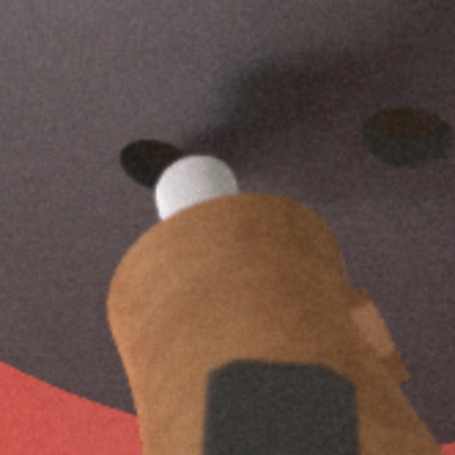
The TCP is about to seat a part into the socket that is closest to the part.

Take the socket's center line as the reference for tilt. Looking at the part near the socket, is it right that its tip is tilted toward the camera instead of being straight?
No

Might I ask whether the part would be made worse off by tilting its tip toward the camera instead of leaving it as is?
No

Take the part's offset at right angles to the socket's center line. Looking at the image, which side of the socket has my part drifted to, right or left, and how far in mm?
Right, 6.7 mm

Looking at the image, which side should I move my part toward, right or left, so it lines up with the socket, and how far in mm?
Left, 6.7 mm

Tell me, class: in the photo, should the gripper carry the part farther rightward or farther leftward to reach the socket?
It should carry it farther leftward.

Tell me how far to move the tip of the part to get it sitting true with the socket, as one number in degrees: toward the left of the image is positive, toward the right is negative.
-21°

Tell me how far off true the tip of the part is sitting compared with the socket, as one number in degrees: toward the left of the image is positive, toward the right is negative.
21°

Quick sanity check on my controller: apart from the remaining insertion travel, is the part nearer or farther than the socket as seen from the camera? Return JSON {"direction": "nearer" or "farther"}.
{"direction": "nearer"}

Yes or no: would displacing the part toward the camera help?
No

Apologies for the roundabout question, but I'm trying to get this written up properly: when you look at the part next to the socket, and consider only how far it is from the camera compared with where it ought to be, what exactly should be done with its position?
Move it farther from the camera
